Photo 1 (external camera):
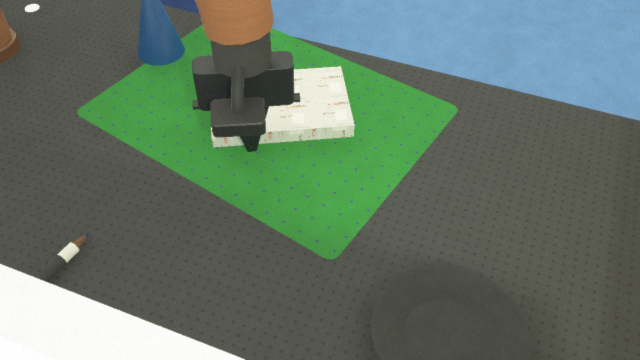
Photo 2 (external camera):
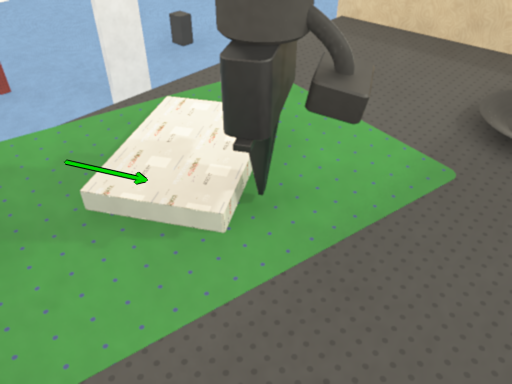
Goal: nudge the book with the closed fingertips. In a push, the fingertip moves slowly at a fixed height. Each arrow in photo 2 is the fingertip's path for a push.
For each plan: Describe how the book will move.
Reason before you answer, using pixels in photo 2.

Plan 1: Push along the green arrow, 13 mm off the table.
Center of mass: (190, 152)
Path: (66, 162) to (145, 179)
Looking along the push, its line passes 61 mm right of the center of mass.
Pushing on the right turns it counterclockwise.
Answer: It slides, and turns counterclockwise by about 20° (seen from above).
